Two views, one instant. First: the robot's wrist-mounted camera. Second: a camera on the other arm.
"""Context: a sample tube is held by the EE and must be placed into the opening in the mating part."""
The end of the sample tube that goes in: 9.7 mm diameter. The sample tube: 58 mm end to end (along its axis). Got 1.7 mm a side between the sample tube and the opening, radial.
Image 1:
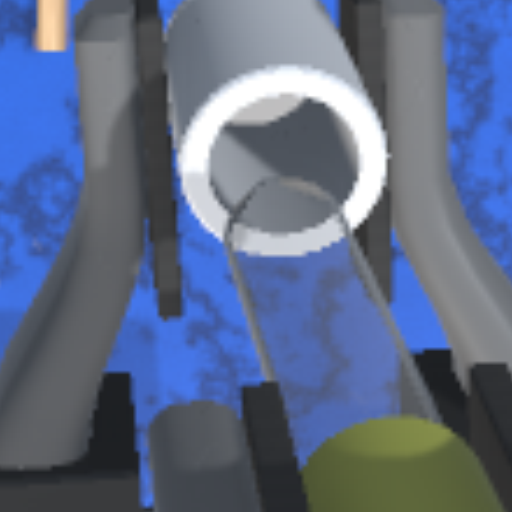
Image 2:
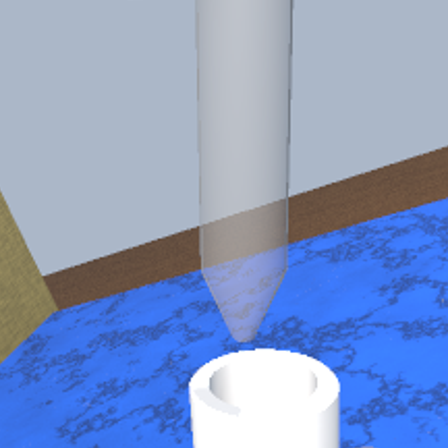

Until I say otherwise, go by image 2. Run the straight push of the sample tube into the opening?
Not yet. Tilt the sample tube's tail end 2° left, pivoting on its tip. Move the sample tube 2.1 mm right. Then push it straight in.
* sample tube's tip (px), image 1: (268, 191)
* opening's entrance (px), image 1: (284, 165)
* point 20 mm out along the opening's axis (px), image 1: (316, 269)
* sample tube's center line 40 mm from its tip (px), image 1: (369, 450)
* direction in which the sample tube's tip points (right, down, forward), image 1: [-0.02, -0.33, 0.94]
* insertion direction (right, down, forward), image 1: [0.02, -0.33, 0.94]
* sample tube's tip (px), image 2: (243, 337)
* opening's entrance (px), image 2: (262, 381)
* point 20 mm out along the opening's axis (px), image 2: (257, 224)
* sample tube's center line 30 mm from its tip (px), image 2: (243, 78)
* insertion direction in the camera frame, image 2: [0.11, 0.92, 0.38]
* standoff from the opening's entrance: 6.0 mm
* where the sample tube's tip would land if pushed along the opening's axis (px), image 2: (245, 381)
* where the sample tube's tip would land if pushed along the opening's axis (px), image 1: (260, 163)

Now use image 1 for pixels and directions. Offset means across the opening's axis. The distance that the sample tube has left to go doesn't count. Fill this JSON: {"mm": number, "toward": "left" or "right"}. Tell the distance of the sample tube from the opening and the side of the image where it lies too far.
{"mm": 1.9, "toward": "left"}

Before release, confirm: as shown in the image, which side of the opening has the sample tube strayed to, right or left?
Left

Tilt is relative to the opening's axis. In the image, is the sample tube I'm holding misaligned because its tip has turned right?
No
